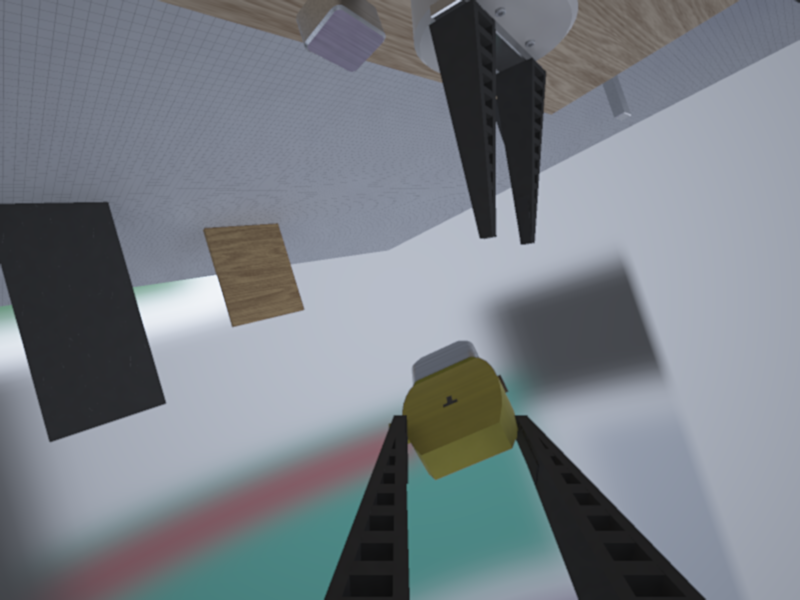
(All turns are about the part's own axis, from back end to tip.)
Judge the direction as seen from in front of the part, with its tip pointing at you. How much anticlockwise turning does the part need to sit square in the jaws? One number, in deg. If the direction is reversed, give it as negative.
27

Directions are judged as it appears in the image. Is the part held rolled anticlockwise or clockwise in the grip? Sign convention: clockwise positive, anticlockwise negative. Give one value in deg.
-27

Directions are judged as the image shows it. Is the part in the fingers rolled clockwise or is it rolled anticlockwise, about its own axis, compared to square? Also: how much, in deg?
27° anticlockwise

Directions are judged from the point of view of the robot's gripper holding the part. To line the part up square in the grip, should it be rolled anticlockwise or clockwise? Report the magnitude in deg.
27° clockwise
